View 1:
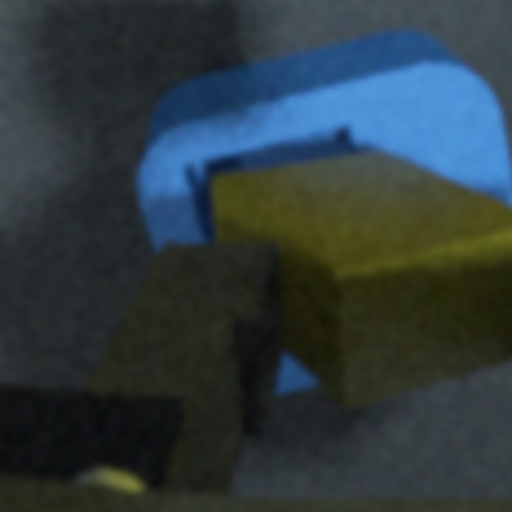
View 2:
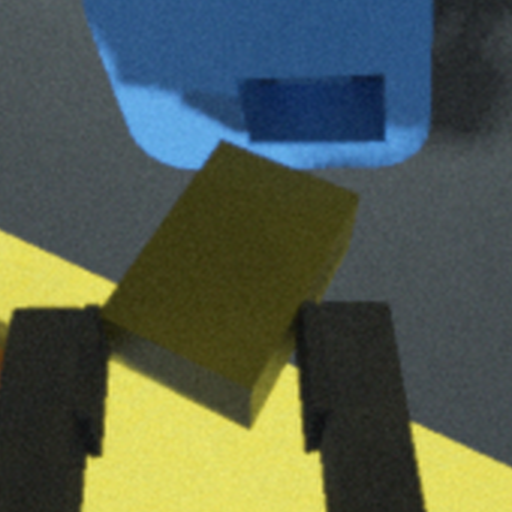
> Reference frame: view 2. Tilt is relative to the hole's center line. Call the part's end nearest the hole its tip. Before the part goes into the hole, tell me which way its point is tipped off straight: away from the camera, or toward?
Toward
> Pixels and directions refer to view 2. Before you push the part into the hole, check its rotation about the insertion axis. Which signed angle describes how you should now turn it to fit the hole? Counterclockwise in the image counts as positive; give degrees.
+11°
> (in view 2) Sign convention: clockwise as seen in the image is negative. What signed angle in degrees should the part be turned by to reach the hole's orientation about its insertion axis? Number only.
11
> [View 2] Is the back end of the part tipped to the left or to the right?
left
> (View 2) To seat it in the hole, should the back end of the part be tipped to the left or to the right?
right
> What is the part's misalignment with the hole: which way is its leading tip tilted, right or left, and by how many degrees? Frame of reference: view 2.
Right, 19 degrees
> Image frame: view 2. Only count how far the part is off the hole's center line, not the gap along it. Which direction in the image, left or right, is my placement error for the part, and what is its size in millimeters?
Left, 2.5 mm
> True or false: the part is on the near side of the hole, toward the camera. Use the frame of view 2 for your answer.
False
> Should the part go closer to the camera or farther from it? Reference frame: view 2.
Closer
